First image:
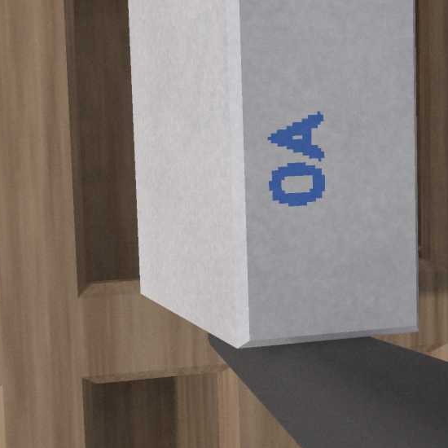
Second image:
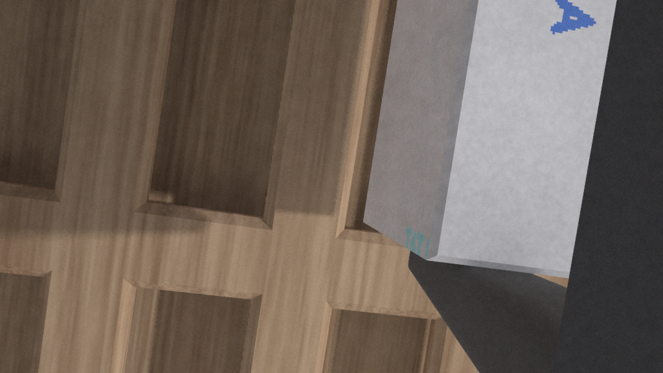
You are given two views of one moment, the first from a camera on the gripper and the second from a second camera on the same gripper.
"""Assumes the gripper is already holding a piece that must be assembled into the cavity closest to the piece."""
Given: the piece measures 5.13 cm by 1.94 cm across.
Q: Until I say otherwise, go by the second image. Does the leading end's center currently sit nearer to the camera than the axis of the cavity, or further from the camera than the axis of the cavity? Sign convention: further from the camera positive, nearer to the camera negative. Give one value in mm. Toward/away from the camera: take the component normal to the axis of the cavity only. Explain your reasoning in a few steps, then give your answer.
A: The second image: leading end at (433, 92), cavity at (420, 108)
The first image: leading end at (195, 116), cavity at (151, 116)
Let g be the gap along the axis, d the offset away from the second image's camera, and s the offset downward in the second image
s ≈ -2.5 mm
In the second image it looks 2.9 mm out along the axis: 0.32 g + 0.95 d + 0.03 s = 2.9
In the first image it looks 6.1 mm out along the axis: 0.29 g - 0.95 d - 0.1 s = 6.1
Solving: g = 14.5 mm, d = -1.7 mm
Answer: -1.7

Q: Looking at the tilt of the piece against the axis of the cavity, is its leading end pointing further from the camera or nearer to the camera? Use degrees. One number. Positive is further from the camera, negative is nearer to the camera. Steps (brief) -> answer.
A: Leading end at (433, 92)
30 mm back along its center line: (511, 68)
If it were straight, that would be at (511, 68)
The difference has a component of 0.0 px nearer to the camera
At about 7.13 px/mm, that's 0.0 / 7.13 = 0.0 mm
Its rear end leans asin(0.0 / 30) = 0° that way
Answer: 0

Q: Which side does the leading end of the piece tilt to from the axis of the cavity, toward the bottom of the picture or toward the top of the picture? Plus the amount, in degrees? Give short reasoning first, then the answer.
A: Leading end at (433, 92)
30 mm back along its center line: (511, 68)
If it were straight, that would be at (511, 68)
The difference has a component of 0.0 px toward the bottom of the picture
At about 7.65 px/mm, that's 0.0 / 7.65 = 0.0 mm
Its rear end leans asin(0.0 / 30) = 0° that way
Answer: 0 deg

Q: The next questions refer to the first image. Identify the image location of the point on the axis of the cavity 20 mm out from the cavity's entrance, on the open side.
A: (191, 101)

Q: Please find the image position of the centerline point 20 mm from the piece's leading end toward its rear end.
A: (253, 98)

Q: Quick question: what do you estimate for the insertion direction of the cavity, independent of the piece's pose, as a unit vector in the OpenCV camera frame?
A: [-0.16, -0.07, 0.99]

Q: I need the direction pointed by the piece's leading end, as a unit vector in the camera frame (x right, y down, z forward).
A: [-0.16, -0.07, 0.99]

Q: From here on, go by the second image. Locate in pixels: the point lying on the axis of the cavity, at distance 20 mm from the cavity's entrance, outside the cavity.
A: (456, 100)

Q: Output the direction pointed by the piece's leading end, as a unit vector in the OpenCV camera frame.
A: [-0.16, -0.07, 0.99]

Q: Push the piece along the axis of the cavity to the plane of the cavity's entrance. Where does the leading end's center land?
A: (410, 99)

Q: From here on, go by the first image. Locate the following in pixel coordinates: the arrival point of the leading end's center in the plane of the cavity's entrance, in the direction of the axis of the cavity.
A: (166, 125)

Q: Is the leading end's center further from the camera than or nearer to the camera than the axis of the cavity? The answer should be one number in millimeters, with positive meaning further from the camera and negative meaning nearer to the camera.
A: 2.0

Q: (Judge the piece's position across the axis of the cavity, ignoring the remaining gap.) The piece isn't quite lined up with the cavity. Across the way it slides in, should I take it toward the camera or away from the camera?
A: toward

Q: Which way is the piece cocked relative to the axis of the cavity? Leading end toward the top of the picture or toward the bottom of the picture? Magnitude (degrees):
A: 0 deg

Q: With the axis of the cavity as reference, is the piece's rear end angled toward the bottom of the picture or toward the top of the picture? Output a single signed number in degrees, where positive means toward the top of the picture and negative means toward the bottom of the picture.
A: 0
